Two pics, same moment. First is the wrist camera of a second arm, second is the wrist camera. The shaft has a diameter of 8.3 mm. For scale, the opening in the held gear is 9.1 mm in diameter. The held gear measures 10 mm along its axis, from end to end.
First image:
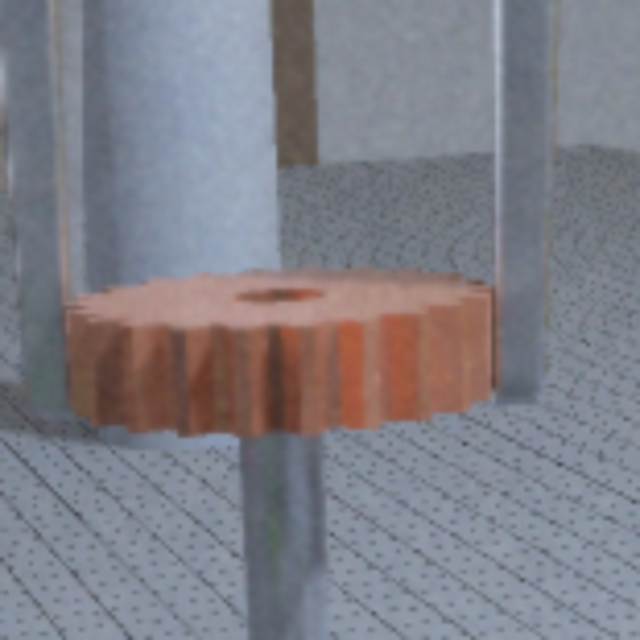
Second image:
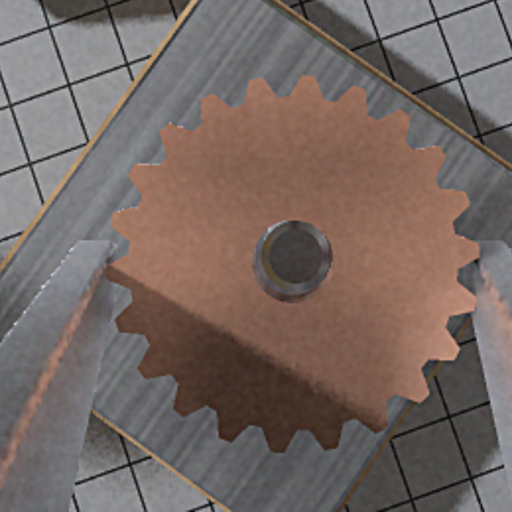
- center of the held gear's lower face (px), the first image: (282, 397)
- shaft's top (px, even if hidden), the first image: (279, 402)
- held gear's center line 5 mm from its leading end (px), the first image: (280, 345)
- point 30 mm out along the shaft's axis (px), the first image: (265, 74)
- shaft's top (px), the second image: (295, 256)
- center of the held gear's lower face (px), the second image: (293, 255)
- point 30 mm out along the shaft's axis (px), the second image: (296, 278)
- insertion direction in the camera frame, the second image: [0.00, 0.10, 0.99]
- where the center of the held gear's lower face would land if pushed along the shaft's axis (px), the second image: (293, 255)
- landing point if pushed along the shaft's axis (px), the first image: (282, 402)
